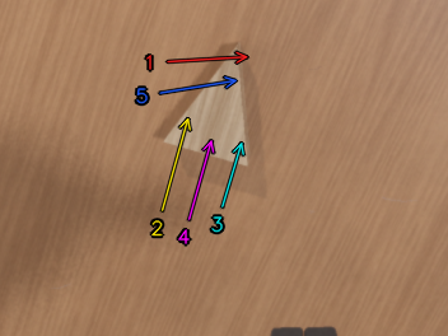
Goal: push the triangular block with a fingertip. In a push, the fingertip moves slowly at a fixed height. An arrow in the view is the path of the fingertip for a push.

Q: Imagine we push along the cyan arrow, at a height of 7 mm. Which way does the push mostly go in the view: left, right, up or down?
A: up

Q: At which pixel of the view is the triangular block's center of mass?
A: [217, 114]

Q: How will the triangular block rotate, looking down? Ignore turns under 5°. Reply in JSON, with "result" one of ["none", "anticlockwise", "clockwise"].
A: {"result": "anticlockwise"}
